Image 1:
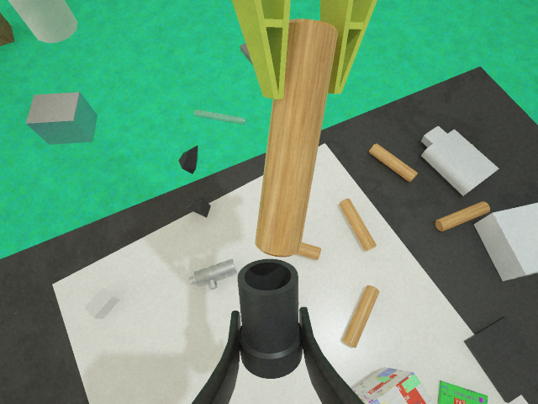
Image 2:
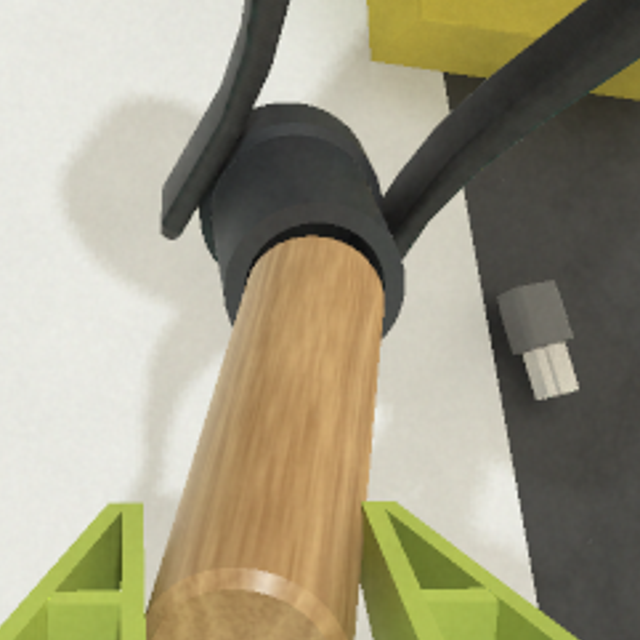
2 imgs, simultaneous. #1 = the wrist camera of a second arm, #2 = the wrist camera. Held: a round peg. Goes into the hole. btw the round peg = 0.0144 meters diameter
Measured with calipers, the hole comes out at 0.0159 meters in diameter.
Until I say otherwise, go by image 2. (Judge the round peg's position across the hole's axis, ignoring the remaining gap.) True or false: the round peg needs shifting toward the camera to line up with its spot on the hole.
False
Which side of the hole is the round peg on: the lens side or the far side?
the lens side
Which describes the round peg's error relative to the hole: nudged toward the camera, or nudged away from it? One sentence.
It's nudged toward the camera.
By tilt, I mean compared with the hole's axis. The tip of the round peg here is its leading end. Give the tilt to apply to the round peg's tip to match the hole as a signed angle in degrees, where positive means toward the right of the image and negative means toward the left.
-11°
